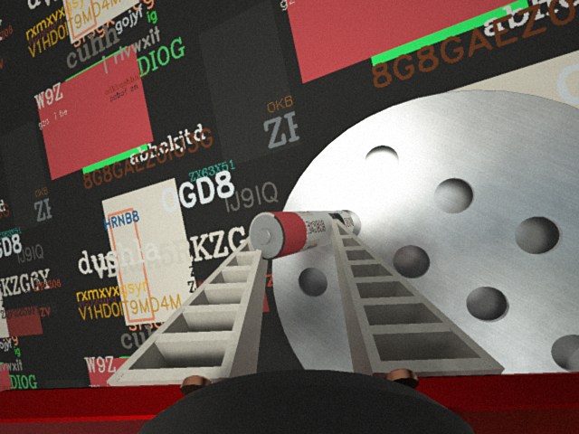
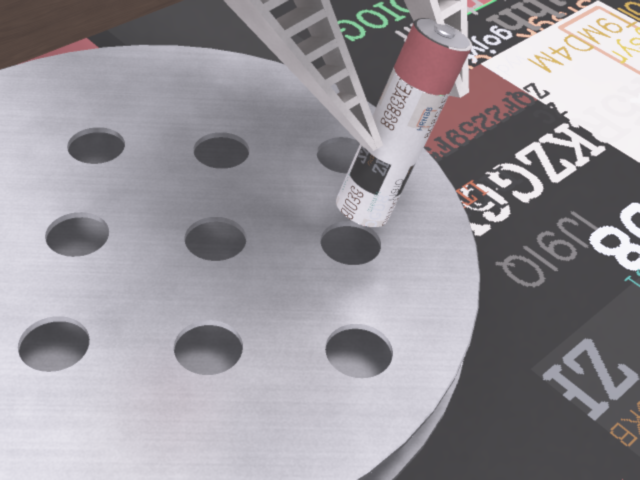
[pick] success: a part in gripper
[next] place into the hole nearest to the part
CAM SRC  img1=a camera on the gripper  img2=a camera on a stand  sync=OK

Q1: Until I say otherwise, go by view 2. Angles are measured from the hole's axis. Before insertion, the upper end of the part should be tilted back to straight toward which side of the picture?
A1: Left
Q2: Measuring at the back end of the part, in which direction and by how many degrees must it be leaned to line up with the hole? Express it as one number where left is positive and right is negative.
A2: +14°
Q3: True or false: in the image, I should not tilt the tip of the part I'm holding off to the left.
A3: True
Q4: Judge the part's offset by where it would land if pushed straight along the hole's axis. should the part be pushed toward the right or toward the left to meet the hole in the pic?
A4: toward the left
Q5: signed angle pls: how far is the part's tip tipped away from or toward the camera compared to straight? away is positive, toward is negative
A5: -12°
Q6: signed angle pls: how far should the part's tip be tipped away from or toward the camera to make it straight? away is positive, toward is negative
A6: +12°
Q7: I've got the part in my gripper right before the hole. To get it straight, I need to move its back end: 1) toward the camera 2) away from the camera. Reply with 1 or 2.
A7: 1
